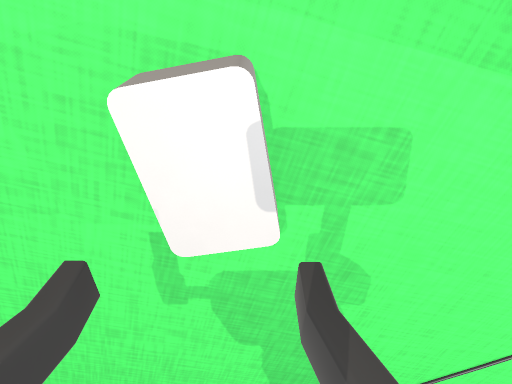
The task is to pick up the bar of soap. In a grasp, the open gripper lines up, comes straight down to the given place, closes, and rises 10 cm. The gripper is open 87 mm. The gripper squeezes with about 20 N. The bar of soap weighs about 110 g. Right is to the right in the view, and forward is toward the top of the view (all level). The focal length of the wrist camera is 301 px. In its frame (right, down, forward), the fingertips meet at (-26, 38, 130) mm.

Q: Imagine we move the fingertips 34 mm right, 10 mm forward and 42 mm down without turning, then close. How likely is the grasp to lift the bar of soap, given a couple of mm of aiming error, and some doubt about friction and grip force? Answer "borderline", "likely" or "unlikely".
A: unlikely

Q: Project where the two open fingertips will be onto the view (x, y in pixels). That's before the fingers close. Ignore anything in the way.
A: (188, 203) and (352, 204)

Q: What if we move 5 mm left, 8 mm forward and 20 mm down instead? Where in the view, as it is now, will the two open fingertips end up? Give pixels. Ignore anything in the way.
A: (97, 234) and (282, 235)

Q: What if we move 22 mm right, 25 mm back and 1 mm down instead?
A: (156, 314) and (337, 314)

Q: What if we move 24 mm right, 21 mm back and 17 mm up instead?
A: (147, 345) and (353, 345)

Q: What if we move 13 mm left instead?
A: (62, 280) and (265, 281)

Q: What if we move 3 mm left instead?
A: (87, 280) and (289, 281)

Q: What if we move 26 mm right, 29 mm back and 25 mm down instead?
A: (175, 278) and (332, 279)
